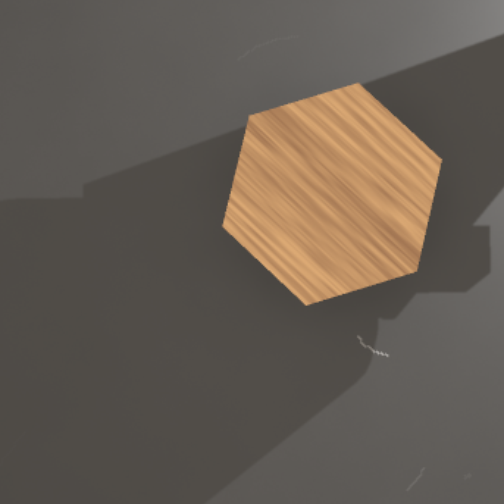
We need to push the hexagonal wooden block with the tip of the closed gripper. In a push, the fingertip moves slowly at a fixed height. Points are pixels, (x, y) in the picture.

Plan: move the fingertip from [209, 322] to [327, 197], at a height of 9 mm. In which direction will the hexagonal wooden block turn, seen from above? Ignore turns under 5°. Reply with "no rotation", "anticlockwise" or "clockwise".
no rotation
